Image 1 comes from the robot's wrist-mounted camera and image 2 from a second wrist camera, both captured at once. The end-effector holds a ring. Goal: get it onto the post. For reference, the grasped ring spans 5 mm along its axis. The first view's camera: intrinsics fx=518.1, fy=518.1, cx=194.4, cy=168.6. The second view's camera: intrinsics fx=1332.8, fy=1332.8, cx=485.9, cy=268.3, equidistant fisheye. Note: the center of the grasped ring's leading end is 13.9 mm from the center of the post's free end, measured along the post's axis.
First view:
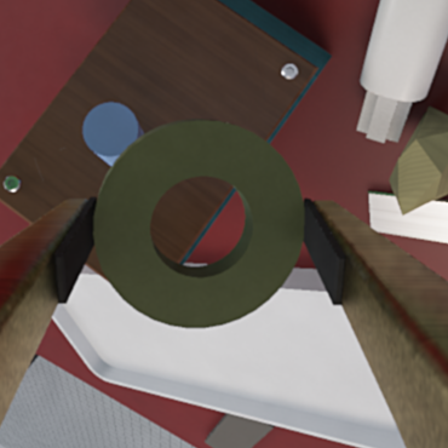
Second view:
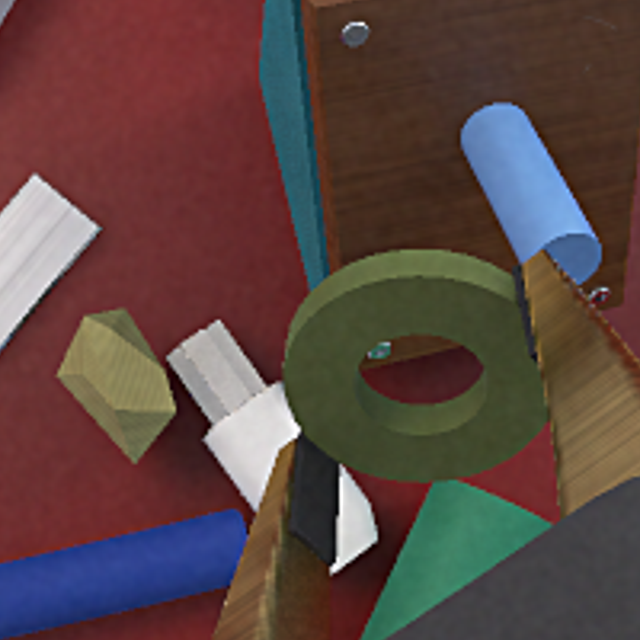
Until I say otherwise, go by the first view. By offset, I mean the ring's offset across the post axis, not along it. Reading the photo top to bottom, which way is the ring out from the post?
Toward the bottom
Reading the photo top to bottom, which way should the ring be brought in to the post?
Toward the top
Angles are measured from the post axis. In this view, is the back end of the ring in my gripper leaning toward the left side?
No
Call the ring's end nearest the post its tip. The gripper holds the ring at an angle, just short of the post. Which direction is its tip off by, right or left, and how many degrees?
Left, 9 degrees
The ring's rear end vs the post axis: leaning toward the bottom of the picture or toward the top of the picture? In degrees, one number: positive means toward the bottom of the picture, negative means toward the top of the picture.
16
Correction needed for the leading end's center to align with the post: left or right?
left
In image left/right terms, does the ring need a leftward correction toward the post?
Yes
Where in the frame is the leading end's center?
(197, 219)
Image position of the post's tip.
(110, 129)
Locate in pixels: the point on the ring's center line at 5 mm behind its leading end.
(201, 227)
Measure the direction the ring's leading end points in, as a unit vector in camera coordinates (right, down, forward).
[-0.14, -0.15, 0.98]
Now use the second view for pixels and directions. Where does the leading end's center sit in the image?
(421, 356)
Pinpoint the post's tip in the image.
(565, 263)
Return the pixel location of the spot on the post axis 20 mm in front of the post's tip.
(622, 369)
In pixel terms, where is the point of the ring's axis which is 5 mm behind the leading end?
(421, 384)
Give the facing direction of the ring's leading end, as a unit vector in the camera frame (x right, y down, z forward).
[-0.04, -0.60, 0.80]
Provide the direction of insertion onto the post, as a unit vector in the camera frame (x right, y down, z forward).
[-0.32, -0.67, 0.67]
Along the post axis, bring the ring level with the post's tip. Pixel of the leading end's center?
(390, 279)
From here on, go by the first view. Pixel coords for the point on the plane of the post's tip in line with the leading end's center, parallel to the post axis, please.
(197, 221)
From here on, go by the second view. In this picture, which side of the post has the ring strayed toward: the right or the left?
It has strayed toward the left.
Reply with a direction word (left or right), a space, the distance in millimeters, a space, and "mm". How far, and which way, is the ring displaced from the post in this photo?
left 21.6 mm
